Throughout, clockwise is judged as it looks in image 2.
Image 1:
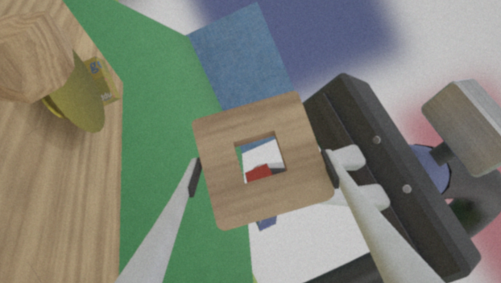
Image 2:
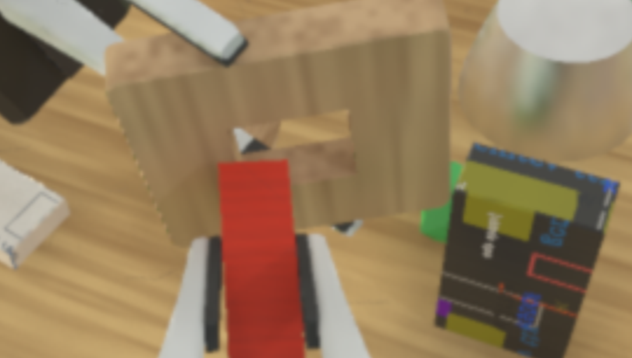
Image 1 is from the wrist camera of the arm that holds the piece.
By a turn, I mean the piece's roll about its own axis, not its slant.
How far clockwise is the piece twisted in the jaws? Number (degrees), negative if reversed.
13
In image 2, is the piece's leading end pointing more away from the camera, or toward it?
Toward
